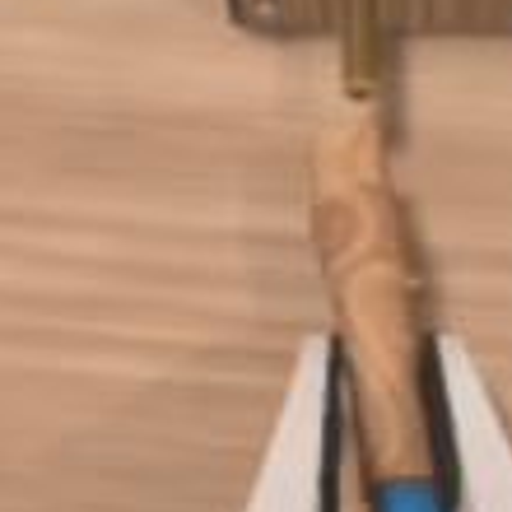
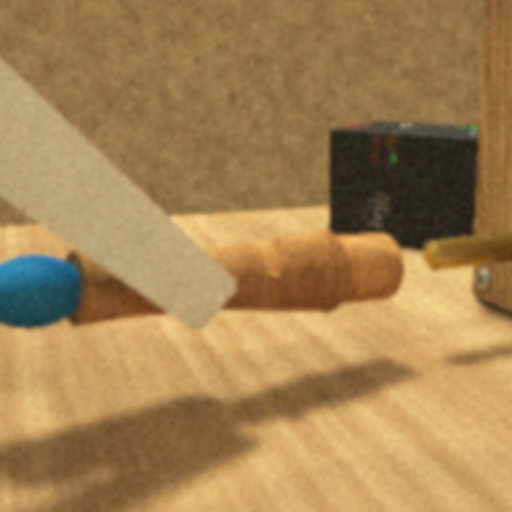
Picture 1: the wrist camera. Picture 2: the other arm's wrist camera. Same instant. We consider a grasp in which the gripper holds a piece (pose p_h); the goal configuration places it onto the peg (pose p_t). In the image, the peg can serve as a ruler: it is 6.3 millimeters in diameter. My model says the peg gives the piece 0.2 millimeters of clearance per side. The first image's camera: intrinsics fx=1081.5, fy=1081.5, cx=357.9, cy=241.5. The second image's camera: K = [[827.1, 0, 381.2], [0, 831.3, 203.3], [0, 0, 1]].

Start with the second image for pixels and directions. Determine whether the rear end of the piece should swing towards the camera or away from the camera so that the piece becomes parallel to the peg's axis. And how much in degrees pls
8.8° away
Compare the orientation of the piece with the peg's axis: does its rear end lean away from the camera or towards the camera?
Towards
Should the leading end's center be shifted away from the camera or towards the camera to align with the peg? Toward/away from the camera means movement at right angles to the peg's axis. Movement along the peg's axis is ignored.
Towards
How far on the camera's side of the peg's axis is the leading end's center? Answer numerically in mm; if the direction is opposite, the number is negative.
-2.7
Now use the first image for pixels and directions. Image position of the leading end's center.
(345,144)
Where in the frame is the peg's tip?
(359,95)
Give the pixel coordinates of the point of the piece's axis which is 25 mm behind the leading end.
(365,269)
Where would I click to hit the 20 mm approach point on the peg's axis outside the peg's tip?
(359,195)
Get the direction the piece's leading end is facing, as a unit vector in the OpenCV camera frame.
[-0.13, -0.82, 0.56]
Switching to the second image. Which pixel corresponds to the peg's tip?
(427,256)
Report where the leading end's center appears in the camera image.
(383,266)
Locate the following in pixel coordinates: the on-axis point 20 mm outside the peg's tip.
(340,267)
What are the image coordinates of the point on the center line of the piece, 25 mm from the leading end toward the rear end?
(276,274)
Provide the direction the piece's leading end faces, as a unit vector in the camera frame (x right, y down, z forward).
[0.78, -0.01, 0.63]
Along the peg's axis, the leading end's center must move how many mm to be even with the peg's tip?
9.1 mm
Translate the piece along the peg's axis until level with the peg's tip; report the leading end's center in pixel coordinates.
(421,261)
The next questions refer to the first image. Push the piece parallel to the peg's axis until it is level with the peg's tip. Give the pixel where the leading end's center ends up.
(345,100)
